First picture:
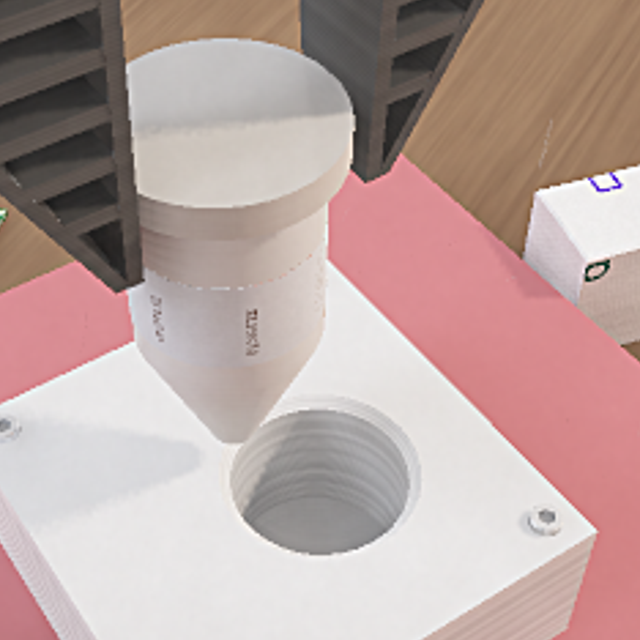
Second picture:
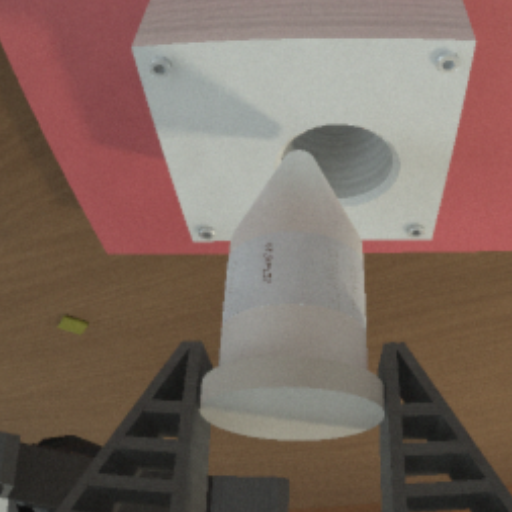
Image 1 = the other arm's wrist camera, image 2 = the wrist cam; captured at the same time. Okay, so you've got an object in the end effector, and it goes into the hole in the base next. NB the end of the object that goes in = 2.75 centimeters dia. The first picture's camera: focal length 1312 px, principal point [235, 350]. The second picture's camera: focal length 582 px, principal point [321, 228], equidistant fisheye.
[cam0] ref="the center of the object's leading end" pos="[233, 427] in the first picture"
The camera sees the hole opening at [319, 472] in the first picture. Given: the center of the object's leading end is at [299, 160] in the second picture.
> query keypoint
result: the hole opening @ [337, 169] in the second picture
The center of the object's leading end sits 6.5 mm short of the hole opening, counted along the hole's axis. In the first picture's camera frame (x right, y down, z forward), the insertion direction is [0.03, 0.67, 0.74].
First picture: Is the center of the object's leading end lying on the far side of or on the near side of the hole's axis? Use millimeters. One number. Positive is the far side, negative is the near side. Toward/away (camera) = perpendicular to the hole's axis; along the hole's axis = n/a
4.0
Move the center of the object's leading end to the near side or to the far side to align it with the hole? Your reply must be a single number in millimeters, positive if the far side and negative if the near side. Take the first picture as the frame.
-4.0
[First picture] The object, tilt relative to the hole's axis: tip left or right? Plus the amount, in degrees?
0°
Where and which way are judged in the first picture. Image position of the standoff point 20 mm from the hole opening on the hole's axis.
[322, 391]
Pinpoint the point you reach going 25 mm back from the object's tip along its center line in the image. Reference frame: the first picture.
[228, 318]
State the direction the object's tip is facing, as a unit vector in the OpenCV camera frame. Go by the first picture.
[0.03, 0.67, 0.74]
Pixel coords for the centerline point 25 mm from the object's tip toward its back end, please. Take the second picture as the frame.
[296, 249]
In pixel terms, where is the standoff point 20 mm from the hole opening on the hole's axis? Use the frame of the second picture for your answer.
[338, 233]
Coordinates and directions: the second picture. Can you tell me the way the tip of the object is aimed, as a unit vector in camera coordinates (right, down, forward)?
[0.00, -0.82, 0.58]
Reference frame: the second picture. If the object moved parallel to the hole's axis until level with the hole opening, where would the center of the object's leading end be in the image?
[299, 140]
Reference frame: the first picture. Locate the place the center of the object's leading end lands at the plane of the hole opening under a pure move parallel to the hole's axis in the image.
[234, 452]
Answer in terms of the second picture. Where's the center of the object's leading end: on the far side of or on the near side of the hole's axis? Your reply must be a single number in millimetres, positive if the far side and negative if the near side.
-10.6
